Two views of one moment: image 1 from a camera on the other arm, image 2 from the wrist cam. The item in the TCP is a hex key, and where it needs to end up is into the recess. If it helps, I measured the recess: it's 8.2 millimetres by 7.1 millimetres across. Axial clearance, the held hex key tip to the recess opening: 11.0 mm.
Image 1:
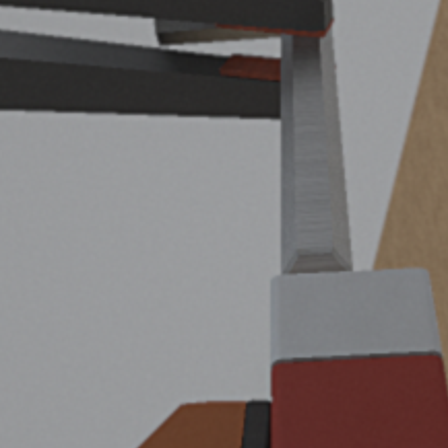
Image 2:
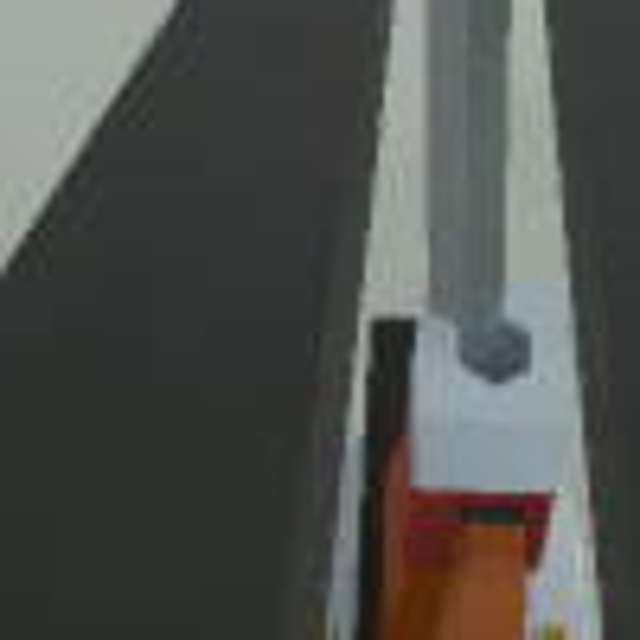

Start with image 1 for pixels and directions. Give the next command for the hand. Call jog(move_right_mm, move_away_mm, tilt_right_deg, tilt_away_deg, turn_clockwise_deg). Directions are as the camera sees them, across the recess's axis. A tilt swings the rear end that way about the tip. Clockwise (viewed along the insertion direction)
jog(3.1, -3.9, 0, -6, -3)
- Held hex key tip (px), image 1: (317, 275)
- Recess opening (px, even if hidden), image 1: (350, 322)
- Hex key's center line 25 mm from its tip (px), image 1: (311, 152)
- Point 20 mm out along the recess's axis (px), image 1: (339, 193)
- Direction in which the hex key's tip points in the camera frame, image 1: [0.06, 0.52, -0.85]
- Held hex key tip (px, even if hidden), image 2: (466, 296)
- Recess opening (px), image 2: (495, 348)
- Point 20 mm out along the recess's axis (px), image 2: (520, 204)
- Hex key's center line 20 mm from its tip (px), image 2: (467, 137)
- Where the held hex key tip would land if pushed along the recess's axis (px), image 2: (454, 374)
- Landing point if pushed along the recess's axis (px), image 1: (321, 351)
